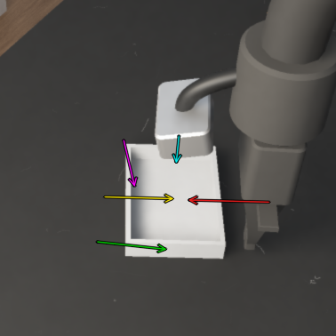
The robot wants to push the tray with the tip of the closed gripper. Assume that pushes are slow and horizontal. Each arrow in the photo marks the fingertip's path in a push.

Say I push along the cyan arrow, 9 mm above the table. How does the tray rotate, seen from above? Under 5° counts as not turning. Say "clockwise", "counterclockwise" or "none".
none
